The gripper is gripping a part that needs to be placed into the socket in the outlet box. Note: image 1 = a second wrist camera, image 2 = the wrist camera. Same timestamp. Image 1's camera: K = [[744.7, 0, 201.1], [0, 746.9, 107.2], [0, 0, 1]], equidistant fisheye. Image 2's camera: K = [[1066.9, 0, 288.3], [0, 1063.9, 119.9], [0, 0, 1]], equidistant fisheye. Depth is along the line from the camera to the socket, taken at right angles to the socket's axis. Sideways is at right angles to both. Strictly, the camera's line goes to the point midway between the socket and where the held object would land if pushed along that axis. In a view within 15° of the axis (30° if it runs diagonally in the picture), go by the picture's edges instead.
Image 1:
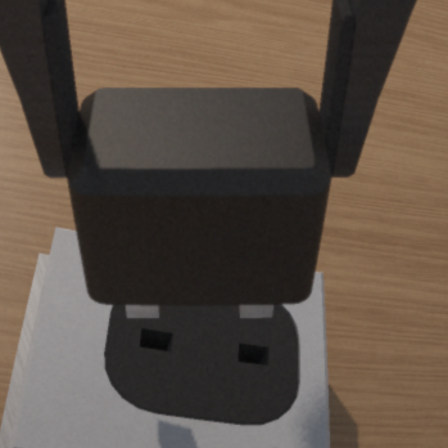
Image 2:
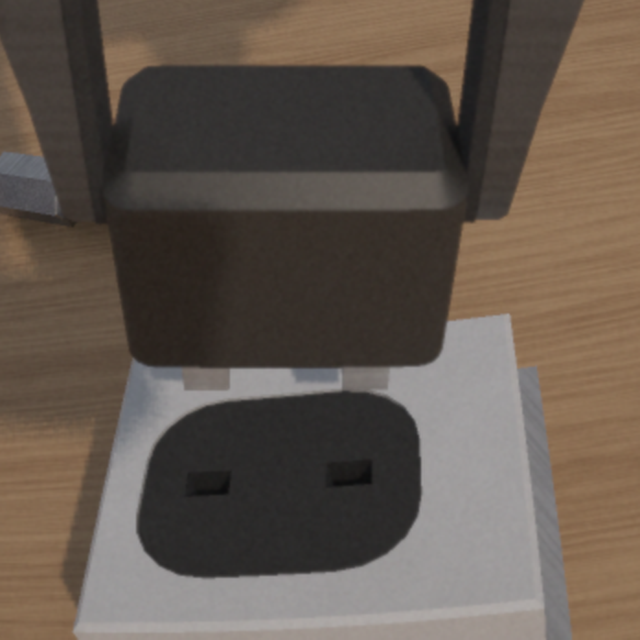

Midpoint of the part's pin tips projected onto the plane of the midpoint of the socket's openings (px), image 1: (181, 354)
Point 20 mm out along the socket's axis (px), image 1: (226, 302)
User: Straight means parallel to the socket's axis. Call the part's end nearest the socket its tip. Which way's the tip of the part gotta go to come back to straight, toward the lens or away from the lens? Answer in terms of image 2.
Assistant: Toward
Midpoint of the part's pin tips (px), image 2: (285, 381)
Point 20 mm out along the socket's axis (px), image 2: (247, 395)
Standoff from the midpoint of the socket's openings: 19 mm
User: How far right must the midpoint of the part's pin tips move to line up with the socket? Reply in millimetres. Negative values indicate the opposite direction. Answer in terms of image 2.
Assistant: -6
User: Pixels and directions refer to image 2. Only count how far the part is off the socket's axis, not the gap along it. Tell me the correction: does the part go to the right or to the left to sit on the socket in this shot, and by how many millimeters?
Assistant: To the left, 6 millimeters
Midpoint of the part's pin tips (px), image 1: (199, 311)
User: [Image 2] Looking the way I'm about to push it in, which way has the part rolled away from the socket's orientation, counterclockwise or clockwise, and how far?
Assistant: Counterclockwise, 3°.
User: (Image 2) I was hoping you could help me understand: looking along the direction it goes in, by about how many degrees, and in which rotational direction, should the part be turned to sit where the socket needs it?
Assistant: 3° clockwise
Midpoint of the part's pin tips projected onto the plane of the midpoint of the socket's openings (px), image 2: (311, 463)
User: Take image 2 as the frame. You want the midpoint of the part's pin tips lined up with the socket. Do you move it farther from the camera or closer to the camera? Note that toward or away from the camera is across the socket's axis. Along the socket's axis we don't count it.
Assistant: Closer
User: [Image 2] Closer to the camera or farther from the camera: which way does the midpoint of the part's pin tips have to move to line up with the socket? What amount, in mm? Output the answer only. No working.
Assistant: Closer, 1 mm
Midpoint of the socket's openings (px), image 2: (277, 478)
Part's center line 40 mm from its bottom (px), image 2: (285, 169)
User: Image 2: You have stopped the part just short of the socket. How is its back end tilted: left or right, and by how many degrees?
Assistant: Right, 10°
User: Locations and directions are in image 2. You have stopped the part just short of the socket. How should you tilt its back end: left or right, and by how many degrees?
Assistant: Left, 10°
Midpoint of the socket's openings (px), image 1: (205, 347)
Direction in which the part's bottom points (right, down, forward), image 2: [0.00, 0.78, 0.63]
